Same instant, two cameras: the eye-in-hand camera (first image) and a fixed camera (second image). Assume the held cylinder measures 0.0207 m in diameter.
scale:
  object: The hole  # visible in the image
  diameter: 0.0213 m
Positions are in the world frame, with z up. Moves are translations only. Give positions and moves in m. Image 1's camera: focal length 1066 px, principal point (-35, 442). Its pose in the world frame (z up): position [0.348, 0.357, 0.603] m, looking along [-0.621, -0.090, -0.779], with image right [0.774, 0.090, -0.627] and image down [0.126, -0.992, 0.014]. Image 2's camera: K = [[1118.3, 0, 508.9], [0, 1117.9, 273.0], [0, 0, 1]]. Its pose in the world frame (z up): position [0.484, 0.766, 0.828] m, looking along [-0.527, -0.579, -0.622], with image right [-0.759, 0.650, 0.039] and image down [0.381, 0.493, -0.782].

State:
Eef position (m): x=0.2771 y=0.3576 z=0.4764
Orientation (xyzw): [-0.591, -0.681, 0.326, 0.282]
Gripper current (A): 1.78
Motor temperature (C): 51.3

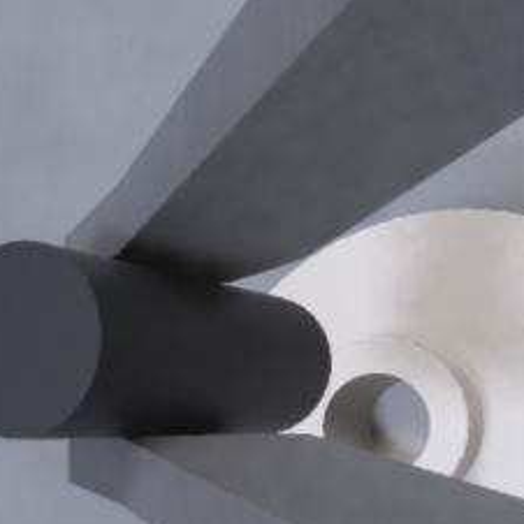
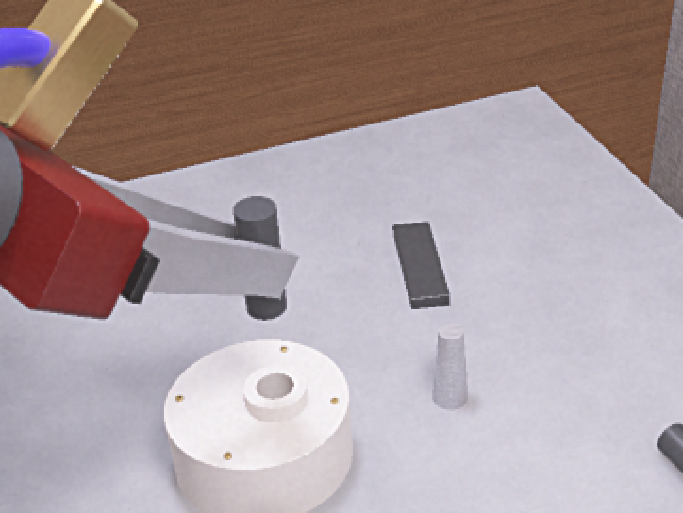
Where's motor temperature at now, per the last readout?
51.3 C
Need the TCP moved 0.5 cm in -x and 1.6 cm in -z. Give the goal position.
x=0.2721 y=0.3576 z=0.4604
